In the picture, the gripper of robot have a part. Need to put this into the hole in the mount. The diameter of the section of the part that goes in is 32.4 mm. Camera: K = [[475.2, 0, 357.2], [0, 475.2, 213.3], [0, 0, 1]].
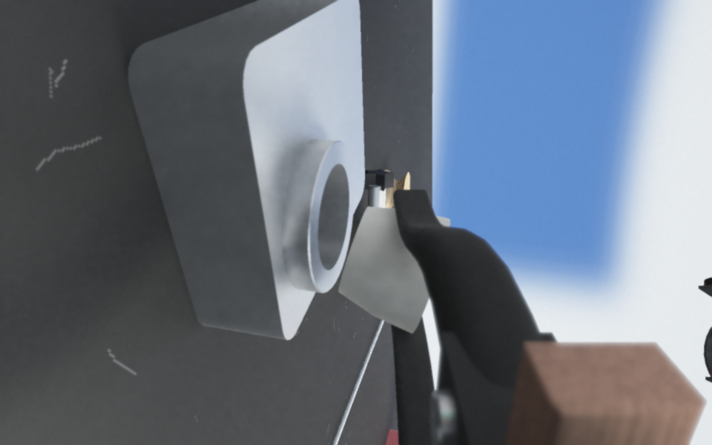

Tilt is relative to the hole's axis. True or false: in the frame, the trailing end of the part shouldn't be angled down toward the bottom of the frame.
True
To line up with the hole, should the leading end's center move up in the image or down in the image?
Up
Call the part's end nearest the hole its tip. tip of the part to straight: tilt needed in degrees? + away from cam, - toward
+9°
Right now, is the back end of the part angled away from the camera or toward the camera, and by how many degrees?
Away from the camera, 9 degrees
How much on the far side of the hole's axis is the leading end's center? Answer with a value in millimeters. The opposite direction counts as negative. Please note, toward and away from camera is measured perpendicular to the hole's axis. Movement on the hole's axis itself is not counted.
-4.7
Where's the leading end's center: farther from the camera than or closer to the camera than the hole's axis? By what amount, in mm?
4.7 mm closer
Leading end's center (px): (353, 249)
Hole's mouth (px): (335, 217)
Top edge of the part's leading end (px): (368, 206)
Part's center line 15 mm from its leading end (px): (402, 266)
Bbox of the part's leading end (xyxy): [338, 206, 368, 291]
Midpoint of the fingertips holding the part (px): (406, 251)
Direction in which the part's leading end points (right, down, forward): [-0.94, -0.32, 0.09]
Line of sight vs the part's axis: 86 degrees
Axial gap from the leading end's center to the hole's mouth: 8.1 mm
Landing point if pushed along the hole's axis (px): (327, 245)
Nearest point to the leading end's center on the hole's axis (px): (360, 219)
